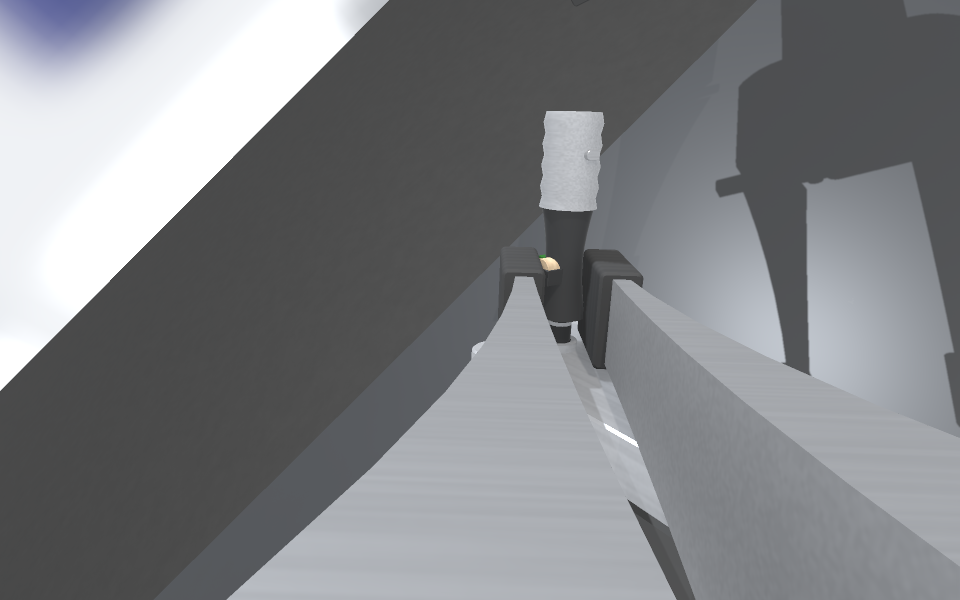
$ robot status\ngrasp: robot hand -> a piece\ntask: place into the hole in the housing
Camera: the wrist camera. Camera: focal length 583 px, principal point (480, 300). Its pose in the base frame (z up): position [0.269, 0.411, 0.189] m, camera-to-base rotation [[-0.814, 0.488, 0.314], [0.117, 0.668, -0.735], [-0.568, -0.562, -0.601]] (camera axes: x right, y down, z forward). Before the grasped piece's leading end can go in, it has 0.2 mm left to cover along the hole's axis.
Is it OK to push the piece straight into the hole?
Yes. It's lined up and straight, so slide it straight in.
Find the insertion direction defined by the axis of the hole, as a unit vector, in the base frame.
[0.58, 0.42, -0.70]
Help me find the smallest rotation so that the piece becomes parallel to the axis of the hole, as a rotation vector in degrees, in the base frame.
[0, 0, 0]
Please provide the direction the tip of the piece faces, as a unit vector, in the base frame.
[0.58, 0.42, -0.70]
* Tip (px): (558, 338)
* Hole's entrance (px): (558, 339)
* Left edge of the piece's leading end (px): (546, 337)
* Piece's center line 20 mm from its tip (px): (565, 246)
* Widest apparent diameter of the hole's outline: 25 px
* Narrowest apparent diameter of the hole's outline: 9 px
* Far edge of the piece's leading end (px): (558, 334)
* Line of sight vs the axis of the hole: 69°
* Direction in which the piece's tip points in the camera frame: [-0.03, 0.96, 0.29]
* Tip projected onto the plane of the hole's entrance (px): (558, 339)
